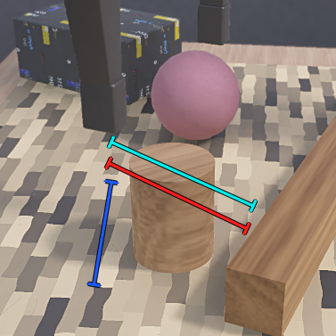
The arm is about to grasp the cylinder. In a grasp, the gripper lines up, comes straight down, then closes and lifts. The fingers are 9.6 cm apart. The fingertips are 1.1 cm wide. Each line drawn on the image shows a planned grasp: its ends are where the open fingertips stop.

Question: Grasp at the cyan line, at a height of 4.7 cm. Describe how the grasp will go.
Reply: It's held firmly, and lifts cleanly.
